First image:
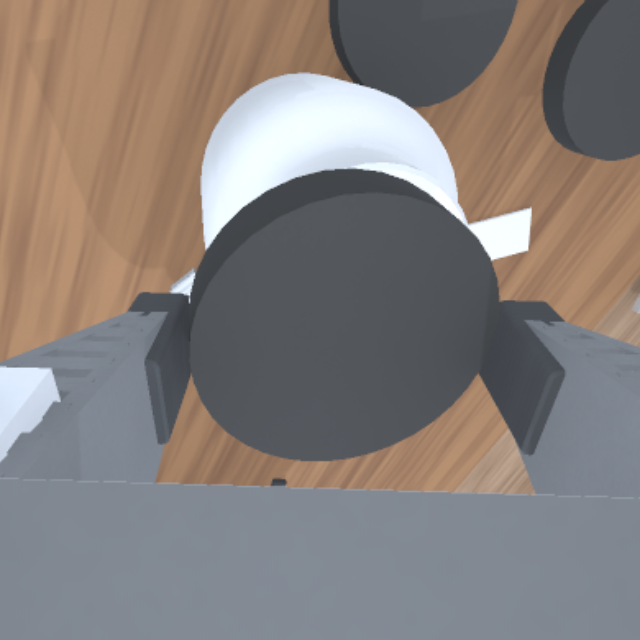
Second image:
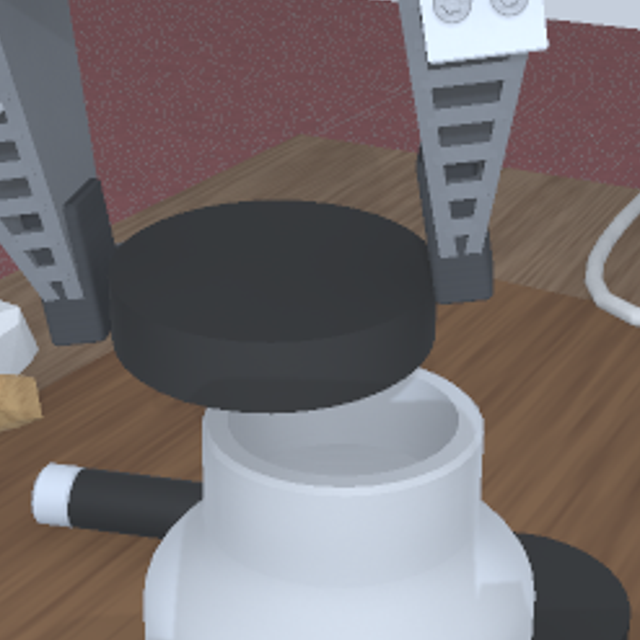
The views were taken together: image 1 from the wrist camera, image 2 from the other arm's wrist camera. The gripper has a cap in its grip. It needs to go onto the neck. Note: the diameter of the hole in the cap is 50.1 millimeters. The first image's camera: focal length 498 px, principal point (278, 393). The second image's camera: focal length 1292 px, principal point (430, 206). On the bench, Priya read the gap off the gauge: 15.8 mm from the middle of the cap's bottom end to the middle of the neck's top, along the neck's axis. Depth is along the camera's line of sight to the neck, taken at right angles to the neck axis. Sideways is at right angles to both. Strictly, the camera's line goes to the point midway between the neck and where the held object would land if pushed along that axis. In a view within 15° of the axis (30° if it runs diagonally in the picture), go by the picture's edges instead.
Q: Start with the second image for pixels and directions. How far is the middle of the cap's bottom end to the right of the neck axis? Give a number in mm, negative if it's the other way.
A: -12
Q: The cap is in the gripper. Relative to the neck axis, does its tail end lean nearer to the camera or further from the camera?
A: Nearer
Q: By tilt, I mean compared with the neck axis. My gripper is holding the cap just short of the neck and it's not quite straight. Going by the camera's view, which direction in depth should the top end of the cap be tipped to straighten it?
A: Away from the camera
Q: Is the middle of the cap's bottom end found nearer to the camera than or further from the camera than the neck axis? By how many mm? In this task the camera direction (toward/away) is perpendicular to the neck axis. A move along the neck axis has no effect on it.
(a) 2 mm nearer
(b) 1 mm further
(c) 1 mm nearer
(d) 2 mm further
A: d
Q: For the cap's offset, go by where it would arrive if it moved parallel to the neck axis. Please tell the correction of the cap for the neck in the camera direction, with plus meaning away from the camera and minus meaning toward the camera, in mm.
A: -2 mm
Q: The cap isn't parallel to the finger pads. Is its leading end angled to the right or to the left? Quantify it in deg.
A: 10° left
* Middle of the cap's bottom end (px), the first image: (331, 316)
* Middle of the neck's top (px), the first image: (366, 282)
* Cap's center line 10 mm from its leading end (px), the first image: (344, 345)
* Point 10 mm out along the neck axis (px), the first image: (380, 301)
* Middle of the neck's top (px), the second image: (343, 415)
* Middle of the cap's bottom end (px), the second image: (276, 328)
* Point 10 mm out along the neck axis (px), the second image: (344, 363)
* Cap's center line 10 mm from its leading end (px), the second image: (275, 275)
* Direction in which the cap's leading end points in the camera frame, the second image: [-0.04, 0.92, 0.39]
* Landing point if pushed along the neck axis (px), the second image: (276, 411)
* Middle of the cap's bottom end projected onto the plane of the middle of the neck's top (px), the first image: (314, 284)
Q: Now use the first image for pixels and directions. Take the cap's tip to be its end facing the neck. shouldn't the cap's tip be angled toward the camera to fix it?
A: no
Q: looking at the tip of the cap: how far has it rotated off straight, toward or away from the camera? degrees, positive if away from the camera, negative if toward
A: -3°
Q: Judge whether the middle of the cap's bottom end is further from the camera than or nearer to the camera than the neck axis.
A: Nearer
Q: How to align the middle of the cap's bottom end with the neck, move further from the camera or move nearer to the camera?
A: Further
